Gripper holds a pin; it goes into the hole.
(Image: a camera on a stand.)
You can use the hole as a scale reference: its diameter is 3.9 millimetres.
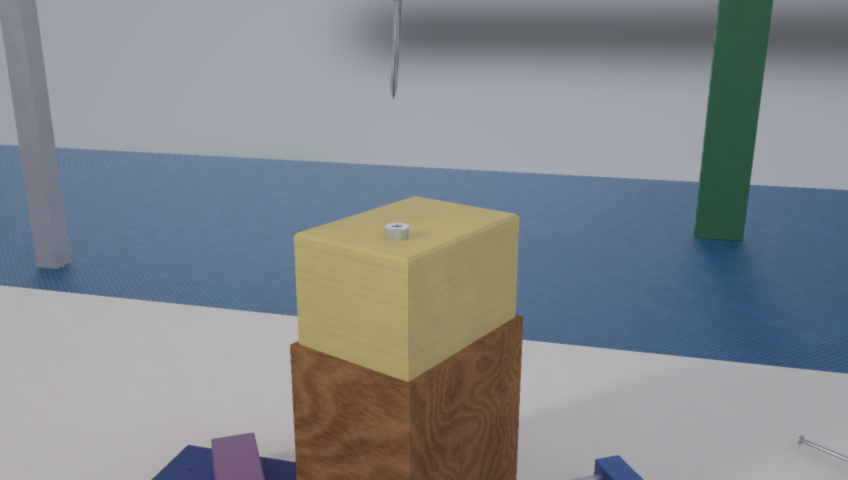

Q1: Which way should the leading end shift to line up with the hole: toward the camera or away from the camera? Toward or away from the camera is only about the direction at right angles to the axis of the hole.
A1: away

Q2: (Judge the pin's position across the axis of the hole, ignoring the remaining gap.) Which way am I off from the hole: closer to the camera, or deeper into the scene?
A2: Closer to the camera.

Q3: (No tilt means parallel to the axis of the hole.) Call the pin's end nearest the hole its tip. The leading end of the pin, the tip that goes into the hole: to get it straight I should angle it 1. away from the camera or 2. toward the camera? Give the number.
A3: 2

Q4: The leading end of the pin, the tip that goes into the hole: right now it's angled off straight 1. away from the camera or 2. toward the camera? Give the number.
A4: 1

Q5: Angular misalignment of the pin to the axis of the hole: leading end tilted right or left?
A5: left

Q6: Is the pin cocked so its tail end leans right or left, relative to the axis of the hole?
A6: right

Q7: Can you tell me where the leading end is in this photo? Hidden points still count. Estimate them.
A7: (393, 99)

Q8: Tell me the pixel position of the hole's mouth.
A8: (397, 225)

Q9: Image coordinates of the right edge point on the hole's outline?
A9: (402, 225)

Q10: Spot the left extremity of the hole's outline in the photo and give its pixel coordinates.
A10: (391, 225)

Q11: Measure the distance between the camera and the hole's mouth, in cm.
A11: 29.0 cm

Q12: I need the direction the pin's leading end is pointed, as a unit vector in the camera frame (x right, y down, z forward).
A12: [-0.07, 0.83, 0.56]

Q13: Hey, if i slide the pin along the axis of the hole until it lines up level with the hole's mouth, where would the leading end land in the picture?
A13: (394, 230)
